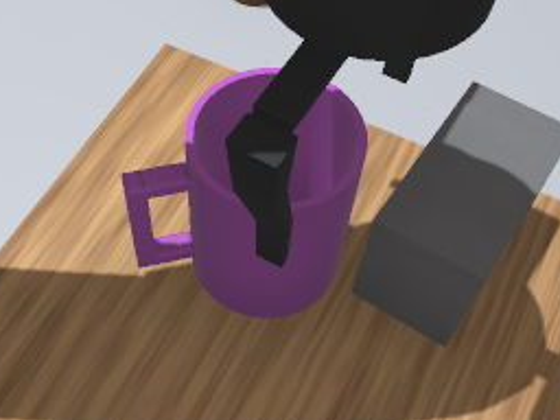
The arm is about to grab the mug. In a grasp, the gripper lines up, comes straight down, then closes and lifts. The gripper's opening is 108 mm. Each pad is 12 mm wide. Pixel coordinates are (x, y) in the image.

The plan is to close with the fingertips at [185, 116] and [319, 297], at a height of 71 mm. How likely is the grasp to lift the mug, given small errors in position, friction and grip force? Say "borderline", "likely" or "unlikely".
likely
